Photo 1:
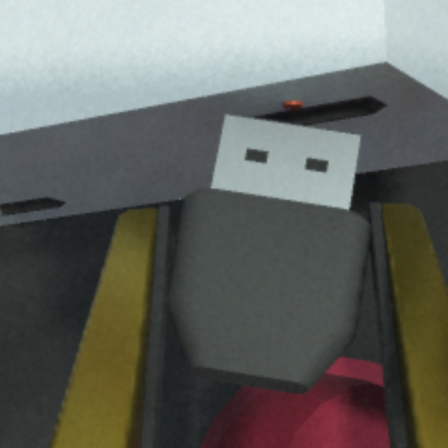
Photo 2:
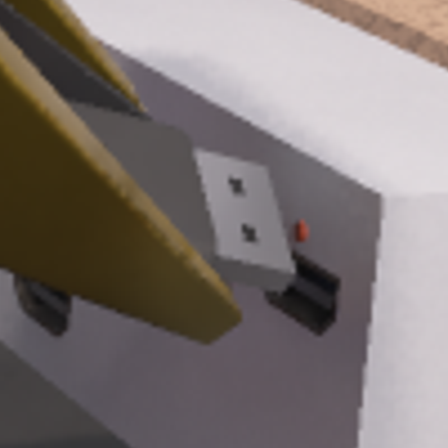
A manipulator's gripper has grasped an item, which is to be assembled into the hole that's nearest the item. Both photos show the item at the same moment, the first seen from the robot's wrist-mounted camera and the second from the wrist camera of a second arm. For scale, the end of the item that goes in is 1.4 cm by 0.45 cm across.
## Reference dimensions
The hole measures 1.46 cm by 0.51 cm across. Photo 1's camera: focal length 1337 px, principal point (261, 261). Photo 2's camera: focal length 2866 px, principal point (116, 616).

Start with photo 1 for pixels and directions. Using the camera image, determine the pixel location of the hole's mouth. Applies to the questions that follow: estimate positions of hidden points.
(316, 114)
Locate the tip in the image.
(292, 132)
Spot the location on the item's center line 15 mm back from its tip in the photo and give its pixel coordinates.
(269, 266)
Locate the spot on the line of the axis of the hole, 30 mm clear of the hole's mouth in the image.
(325, 395)
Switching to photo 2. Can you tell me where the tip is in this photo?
(271, 236)
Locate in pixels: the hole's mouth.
(296, 286)
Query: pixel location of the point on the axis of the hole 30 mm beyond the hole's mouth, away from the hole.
(2, 309)
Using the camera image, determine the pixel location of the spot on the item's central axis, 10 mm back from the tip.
(177, 214)
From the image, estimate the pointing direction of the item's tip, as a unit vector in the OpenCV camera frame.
[0.89, 0.15, 0.44]
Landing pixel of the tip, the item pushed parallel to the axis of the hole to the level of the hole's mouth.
(299, 234)
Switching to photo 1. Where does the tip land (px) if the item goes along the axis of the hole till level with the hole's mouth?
(292, 104)
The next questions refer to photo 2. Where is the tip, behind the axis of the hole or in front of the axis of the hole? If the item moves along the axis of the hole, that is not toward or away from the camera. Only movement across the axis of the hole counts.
in front
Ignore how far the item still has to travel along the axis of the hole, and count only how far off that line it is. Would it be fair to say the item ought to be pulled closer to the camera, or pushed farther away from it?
pushed
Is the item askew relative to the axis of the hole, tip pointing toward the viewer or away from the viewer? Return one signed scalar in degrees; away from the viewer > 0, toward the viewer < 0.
1
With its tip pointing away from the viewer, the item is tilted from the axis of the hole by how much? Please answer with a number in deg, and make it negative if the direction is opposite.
1
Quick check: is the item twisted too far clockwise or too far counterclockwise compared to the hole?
clockwise
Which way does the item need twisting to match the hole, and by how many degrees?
Counterclockwise, 29°
